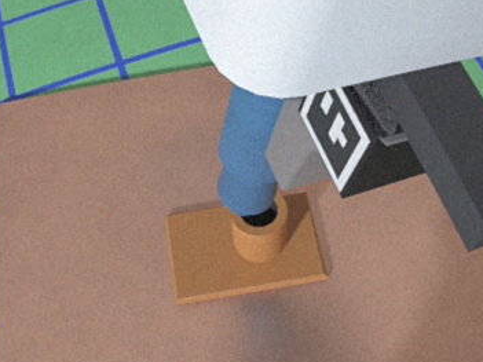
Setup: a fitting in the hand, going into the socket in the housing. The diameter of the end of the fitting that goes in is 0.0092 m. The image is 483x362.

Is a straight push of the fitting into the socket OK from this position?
No. Swing the fitting's top 11° left and 3° away from the camera, pivoting on its tip. Shift the fitting 4.3 mm right. Then slide it straight in.
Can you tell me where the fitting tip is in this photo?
(242, 200)
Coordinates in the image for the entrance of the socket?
(258, 210)
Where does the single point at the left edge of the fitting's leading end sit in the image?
(225, 200)
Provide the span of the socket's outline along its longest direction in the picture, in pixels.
38 px
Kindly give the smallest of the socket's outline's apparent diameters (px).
33 px
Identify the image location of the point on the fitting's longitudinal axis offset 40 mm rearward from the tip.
(270, 118)
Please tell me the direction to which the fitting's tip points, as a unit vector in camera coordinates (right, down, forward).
[-0.19, 0.43, 0.88]
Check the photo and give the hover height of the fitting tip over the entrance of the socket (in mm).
5.2 mm
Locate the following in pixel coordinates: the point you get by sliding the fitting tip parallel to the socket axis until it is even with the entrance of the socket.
(243, 210)
